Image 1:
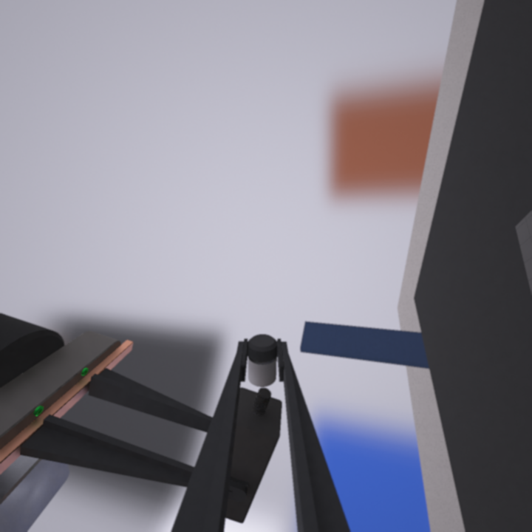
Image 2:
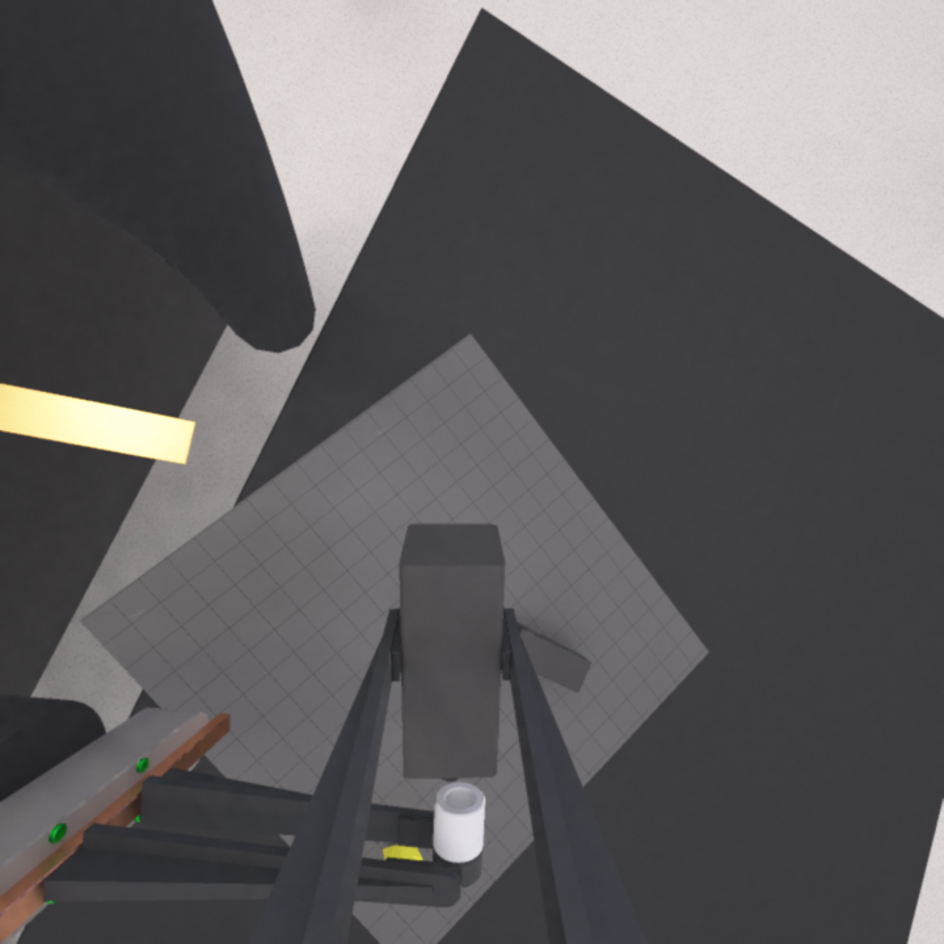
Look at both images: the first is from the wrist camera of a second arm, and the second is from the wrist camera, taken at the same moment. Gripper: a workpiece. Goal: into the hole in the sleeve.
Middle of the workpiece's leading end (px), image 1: (265, 392)
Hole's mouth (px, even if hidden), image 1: (262, 377)
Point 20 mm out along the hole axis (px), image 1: (262, 406)
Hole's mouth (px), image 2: (460, 797)
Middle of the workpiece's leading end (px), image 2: (450, 772)
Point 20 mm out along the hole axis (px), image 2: (462, 735)
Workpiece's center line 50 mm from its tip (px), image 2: (451, 640)
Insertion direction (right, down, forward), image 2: [-0.04, 1.00, 0.00]
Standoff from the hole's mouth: 7 mm
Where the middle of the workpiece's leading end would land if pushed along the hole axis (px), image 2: (449, 793)
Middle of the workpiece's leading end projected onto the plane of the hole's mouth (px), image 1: (265, 382)

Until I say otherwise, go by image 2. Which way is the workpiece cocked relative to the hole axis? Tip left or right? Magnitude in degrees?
Right, 1 degree

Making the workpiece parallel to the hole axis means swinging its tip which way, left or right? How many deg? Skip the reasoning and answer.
Left, 1 degree

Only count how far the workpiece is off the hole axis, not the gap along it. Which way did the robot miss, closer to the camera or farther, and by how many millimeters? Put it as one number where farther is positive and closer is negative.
+2 mm

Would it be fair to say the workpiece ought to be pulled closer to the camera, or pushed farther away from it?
pulled

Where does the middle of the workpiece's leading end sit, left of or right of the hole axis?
Left

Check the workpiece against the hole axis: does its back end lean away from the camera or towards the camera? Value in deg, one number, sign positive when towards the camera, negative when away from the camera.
16

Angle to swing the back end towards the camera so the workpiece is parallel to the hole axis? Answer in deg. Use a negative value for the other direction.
-16

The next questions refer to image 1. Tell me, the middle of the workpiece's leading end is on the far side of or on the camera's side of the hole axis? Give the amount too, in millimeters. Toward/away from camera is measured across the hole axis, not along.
Camera's side, 4 mm

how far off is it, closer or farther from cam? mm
closer, 4 mm

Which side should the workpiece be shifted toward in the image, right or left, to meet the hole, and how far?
Left, 2 mm

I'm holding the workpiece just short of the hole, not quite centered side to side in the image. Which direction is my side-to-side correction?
Leftward.
